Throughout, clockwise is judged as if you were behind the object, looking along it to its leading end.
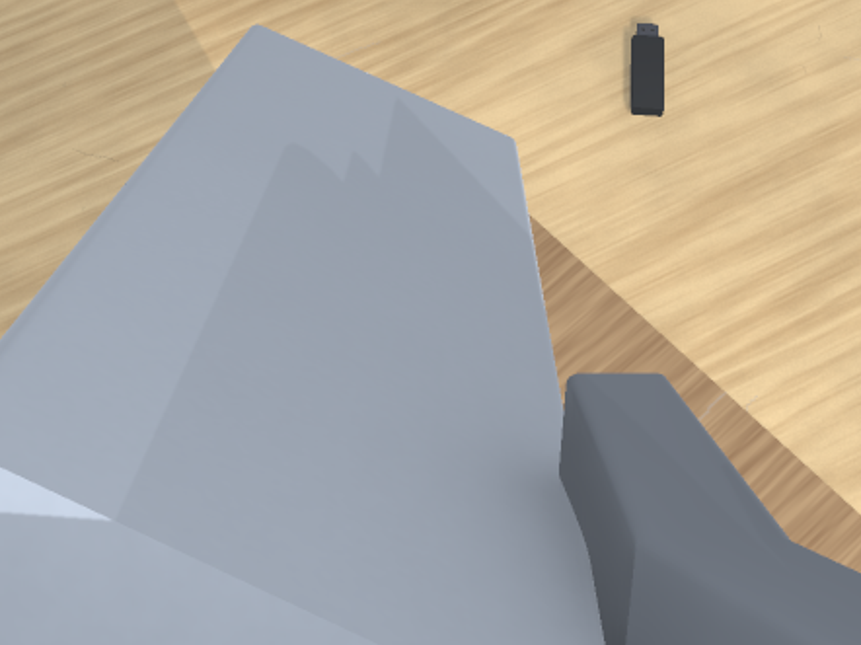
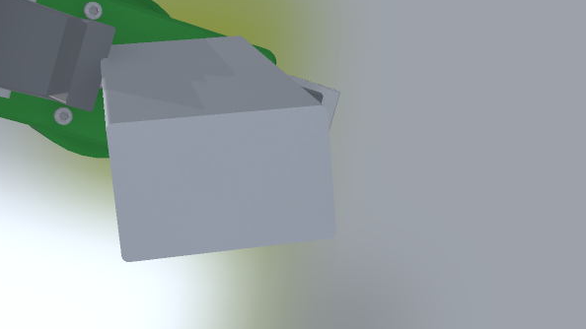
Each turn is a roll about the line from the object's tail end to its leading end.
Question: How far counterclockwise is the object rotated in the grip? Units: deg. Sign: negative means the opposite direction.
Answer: -23

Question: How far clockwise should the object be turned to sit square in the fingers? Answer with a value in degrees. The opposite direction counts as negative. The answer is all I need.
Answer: -23
